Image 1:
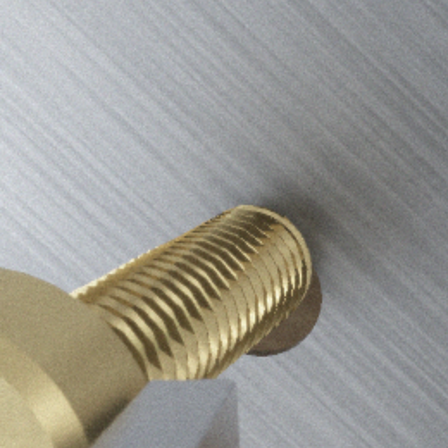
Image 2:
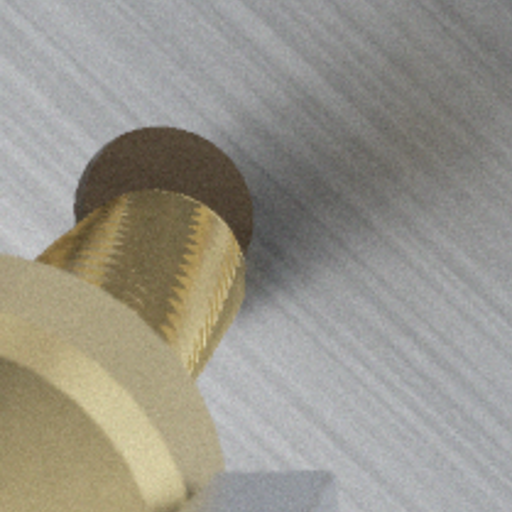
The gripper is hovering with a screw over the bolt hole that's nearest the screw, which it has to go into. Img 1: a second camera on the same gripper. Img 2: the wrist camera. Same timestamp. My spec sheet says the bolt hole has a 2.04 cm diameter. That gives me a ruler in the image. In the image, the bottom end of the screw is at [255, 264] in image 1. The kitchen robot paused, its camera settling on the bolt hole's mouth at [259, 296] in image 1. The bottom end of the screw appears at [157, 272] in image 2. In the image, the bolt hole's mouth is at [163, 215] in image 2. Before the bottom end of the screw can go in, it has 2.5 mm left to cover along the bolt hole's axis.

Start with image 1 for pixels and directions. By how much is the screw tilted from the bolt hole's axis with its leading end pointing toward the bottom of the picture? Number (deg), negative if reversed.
0

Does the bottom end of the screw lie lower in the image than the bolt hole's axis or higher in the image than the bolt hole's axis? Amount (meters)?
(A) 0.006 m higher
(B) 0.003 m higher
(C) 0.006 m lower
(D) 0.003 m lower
A

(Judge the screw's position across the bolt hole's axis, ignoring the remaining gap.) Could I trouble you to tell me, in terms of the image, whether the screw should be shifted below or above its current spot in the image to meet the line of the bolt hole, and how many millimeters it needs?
Below, 6 mm

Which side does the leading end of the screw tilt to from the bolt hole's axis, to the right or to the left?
right

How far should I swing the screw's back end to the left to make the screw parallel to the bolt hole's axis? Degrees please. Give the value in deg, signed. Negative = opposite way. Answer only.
-8
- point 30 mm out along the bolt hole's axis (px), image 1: [207, 358]
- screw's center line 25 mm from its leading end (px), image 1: [186, 311]
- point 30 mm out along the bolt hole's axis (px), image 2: [53, 281]
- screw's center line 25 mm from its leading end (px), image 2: [104, 333]
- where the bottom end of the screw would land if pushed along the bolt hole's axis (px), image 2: [165, 267]
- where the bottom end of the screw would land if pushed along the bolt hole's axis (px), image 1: [259, 259]
